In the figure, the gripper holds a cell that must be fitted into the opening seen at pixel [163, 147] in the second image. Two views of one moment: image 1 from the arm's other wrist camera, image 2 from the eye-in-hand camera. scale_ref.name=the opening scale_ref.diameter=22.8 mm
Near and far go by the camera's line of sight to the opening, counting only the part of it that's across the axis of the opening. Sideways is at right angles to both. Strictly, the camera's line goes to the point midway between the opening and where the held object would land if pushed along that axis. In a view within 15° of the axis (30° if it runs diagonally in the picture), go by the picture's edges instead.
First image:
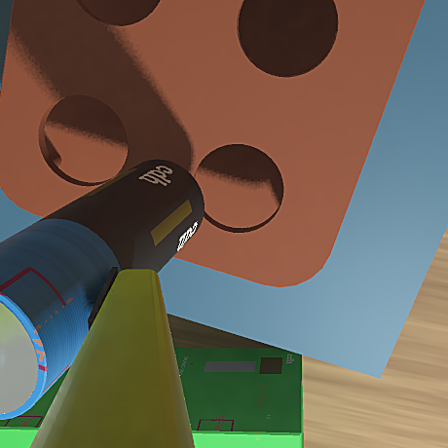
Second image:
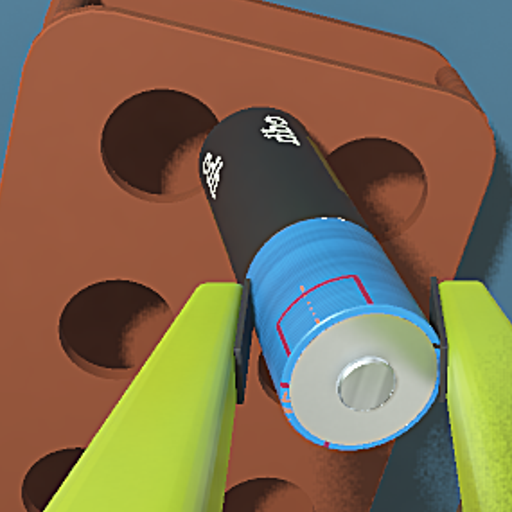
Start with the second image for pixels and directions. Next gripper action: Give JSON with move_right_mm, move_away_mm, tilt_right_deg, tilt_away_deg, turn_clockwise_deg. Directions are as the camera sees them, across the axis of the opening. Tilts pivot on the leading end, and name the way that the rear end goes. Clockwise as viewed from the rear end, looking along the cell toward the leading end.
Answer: {"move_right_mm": -16.7, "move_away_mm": 1.1, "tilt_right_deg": -8, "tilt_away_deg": 0, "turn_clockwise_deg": 0}
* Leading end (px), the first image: (162, 202)
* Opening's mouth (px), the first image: (237, 189)
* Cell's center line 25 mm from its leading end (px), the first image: (117, 238)
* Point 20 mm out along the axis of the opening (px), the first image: (228, 214)
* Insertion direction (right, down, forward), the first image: [0.10, -0.33, 0.94]
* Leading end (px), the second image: (256, 161)
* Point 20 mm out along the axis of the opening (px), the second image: (160, 192)
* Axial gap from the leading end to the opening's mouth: 10.5 mm
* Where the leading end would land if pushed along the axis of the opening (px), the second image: (254, 139)
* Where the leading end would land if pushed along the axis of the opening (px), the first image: (171, 190)
